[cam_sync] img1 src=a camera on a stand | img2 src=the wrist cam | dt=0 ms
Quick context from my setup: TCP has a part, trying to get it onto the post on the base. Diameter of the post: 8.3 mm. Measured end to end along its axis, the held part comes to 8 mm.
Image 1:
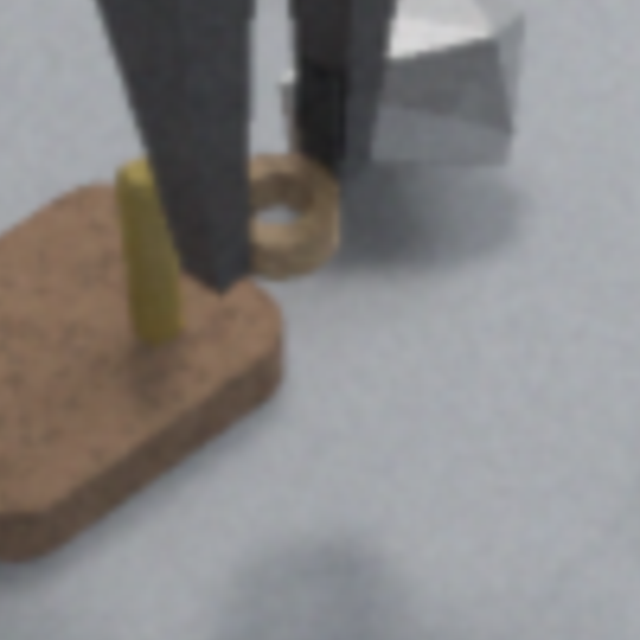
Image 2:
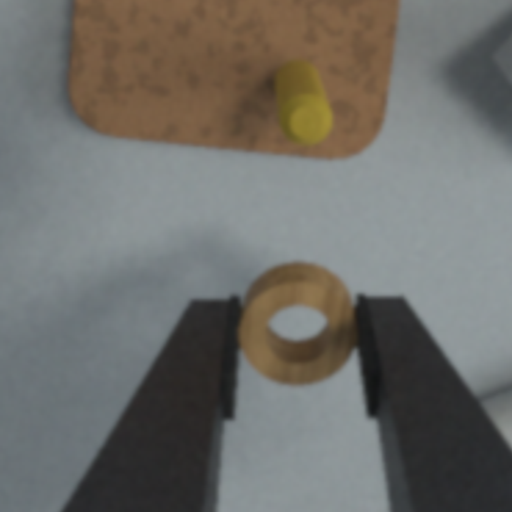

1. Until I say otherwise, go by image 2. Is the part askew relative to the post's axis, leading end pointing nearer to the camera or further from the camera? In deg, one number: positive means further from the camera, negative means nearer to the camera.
-2.5
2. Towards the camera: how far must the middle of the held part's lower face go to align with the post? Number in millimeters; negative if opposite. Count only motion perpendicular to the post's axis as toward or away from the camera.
28
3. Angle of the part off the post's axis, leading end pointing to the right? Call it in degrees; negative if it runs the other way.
1.6
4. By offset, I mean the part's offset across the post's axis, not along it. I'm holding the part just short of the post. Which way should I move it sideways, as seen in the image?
Right.
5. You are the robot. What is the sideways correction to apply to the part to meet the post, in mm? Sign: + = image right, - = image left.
+6 mm
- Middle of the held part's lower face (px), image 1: (279, 234)
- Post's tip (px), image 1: (141, 170)
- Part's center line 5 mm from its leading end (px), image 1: (278, 211)
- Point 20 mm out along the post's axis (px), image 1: (131, 72)
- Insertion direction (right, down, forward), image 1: [0.05, 0.62, 0.79]
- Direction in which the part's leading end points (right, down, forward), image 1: [0.03, 0.58, 0.82]
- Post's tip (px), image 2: (306, 122)
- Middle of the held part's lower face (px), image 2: (297, 312)
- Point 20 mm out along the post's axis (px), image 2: (314, 155)
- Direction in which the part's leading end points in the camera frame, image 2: [0.04, -0.22, 0.98]
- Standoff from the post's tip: 7 mm
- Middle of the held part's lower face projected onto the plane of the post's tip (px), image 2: (295, 295)
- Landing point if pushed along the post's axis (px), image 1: (281, 267)
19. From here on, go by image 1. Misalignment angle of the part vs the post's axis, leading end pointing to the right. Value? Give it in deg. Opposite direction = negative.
-1.0
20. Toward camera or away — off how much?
22 mm toward the camera.
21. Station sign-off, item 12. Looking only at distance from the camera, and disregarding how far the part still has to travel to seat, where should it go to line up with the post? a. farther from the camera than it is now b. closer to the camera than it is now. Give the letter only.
a
